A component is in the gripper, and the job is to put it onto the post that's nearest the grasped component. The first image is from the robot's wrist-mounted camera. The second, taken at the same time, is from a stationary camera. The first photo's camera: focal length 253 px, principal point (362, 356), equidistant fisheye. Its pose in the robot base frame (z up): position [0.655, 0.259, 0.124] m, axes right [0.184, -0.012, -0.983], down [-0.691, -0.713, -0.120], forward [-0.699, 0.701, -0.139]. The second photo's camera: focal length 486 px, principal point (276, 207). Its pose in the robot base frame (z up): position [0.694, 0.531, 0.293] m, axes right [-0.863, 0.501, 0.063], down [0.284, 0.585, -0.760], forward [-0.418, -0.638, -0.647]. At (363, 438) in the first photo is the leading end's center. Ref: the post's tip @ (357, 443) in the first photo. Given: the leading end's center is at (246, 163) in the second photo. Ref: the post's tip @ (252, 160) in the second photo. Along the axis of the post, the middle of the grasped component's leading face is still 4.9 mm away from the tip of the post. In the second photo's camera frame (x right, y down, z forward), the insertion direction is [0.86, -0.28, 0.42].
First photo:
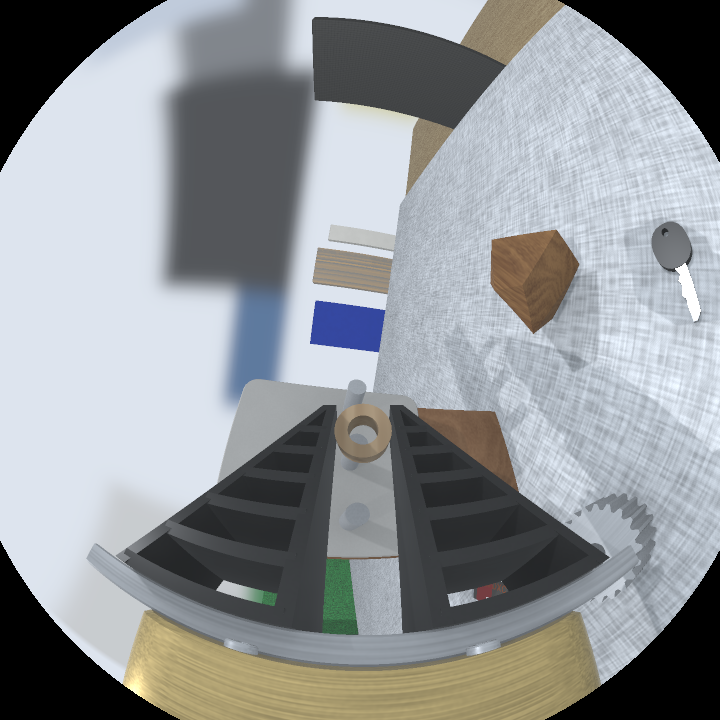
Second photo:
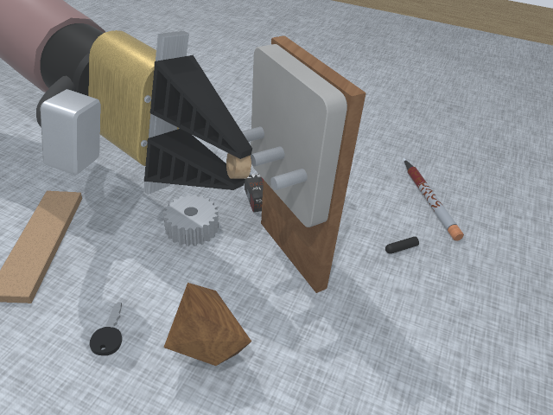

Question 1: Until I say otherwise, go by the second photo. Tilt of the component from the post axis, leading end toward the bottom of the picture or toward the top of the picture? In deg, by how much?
Down, 15°
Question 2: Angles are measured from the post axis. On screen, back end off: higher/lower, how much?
Higher, 15°
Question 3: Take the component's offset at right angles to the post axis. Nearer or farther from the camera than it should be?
farther
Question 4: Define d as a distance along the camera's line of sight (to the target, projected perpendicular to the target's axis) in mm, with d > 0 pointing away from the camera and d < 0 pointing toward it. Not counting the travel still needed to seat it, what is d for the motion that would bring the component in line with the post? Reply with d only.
-0.9
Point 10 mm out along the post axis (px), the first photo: (362, 431)
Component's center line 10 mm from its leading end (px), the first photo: (363, 430)
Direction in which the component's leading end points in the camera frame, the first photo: [0.00, 0.57, 0.82]
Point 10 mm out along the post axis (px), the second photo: (239, 164)
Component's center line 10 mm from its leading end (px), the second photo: (231, 163)
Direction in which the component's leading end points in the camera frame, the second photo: [0.91, -0.03, 0.41]
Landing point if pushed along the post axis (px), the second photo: (252, 161)
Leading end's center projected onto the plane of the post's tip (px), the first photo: (360, 443)
